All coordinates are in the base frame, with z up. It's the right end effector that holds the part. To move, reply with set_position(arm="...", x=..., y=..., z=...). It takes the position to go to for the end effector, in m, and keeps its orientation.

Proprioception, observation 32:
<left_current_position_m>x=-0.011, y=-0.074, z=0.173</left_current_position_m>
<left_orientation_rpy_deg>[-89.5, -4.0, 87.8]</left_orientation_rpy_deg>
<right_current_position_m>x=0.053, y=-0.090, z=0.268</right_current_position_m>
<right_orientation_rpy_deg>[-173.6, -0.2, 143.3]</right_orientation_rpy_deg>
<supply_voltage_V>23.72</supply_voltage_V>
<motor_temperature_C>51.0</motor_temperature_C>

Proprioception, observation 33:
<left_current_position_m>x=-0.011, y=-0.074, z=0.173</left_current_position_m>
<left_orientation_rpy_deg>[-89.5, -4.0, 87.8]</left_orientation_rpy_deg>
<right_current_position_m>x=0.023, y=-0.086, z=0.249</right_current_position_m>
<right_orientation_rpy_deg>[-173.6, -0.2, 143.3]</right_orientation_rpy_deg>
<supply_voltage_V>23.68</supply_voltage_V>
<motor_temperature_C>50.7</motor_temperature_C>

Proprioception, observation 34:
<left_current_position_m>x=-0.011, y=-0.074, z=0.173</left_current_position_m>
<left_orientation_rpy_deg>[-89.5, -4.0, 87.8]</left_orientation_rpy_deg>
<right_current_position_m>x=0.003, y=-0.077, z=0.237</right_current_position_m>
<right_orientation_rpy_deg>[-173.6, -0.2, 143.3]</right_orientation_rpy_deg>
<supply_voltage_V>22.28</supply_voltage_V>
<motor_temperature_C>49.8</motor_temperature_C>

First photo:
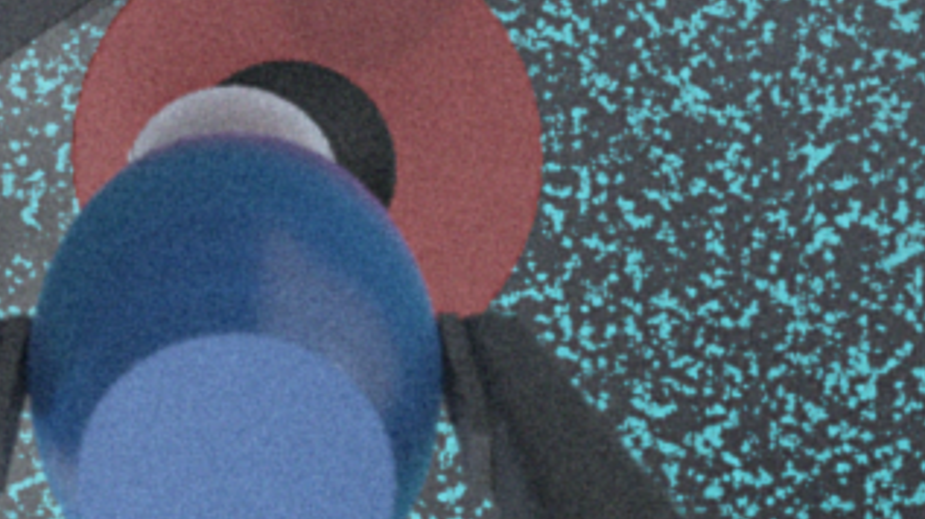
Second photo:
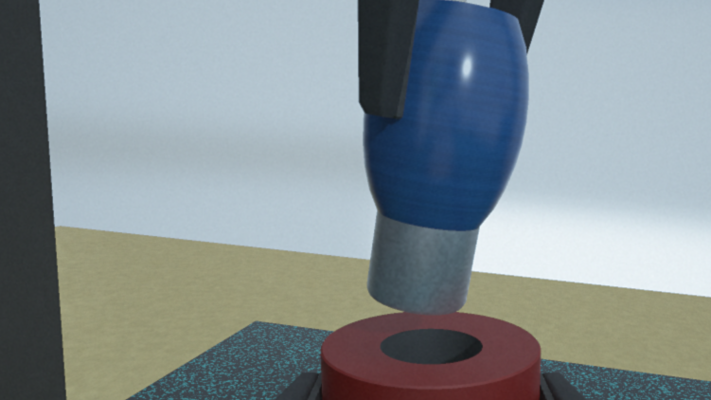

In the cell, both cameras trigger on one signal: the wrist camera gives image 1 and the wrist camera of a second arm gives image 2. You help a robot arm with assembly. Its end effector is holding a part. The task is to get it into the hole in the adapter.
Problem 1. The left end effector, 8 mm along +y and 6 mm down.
set_position(arm="left", x=-0.011, y=-0.066, z=0.167)
